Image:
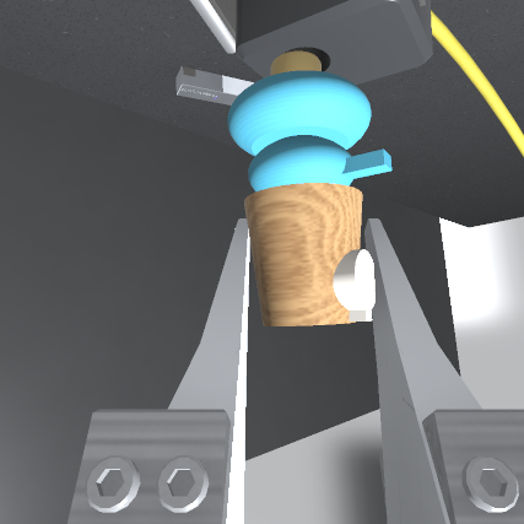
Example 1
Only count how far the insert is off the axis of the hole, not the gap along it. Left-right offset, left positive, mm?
1.8 mm

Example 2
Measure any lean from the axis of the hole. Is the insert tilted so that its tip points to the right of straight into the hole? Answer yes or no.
no

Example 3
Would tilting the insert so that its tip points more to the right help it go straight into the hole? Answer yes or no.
yes

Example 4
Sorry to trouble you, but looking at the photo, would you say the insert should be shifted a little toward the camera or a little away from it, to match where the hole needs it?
away
